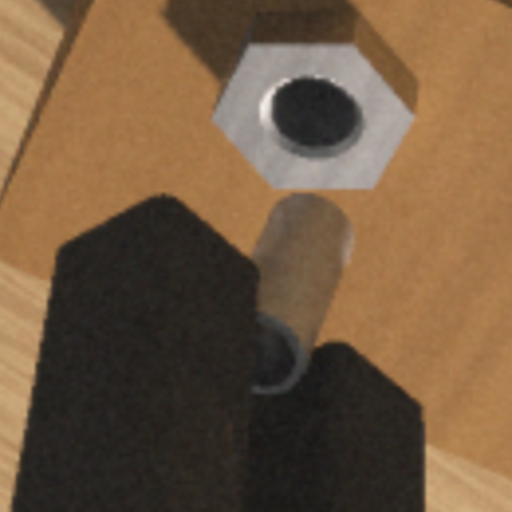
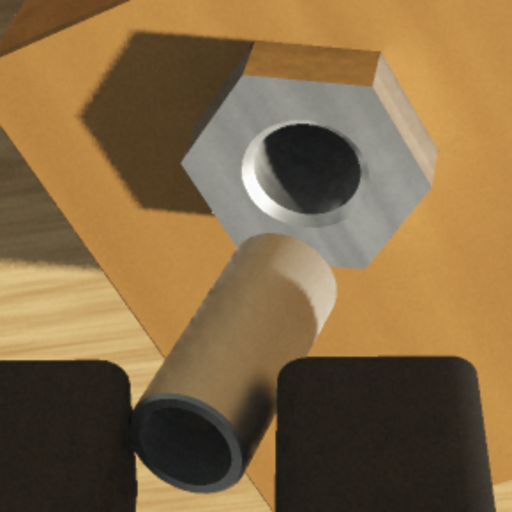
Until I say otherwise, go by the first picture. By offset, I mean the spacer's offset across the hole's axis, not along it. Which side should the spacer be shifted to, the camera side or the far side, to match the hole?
The far side, 0.7 mm.

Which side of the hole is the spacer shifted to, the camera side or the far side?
The camera side, 0.7 mm.

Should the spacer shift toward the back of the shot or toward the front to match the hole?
Toward the back

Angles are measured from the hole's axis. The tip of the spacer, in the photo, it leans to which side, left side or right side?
right

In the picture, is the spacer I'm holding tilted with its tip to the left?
No

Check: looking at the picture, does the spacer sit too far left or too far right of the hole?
Too far right

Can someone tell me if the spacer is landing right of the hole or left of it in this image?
It's landing right of it.

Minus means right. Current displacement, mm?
-1.6 mm

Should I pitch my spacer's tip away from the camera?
No.

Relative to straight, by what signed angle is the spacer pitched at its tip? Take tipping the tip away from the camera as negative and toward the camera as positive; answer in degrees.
-7°
